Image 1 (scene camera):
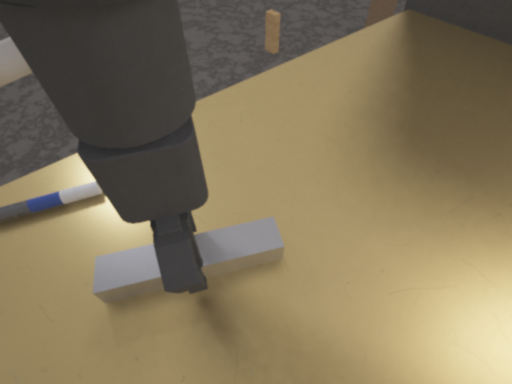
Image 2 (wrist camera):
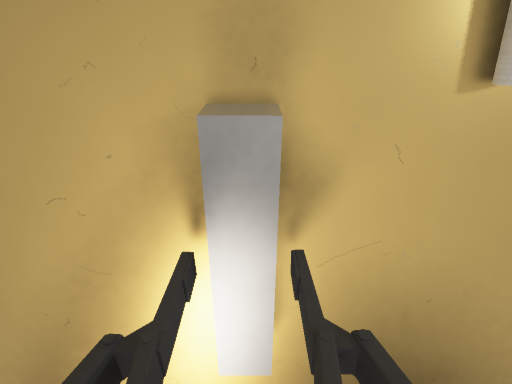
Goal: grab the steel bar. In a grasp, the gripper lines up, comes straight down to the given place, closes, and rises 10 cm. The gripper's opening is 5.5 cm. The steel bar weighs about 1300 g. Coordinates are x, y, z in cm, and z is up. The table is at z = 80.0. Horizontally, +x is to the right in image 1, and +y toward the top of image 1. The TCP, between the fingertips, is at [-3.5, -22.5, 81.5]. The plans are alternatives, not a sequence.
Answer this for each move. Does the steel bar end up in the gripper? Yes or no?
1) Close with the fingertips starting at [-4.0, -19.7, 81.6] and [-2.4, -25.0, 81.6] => Yes
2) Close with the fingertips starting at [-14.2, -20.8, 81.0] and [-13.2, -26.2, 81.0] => No
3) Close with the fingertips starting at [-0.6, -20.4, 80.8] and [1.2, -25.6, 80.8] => No
